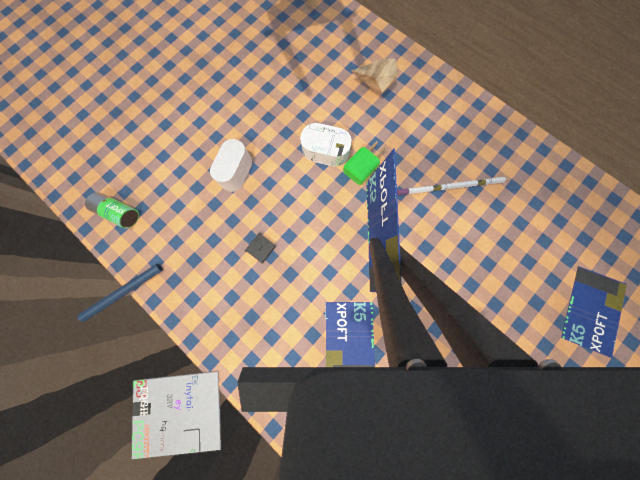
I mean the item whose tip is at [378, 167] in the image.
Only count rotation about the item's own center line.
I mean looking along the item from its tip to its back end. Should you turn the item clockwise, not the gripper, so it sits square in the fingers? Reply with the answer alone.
yes

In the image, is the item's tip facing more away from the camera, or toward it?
away

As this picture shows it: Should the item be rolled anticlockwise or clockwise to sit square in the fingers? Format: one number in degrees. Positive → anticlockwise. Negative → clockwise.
7.1

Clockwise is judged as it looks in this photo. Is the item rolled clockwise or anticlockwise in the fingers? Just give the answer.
clockwise
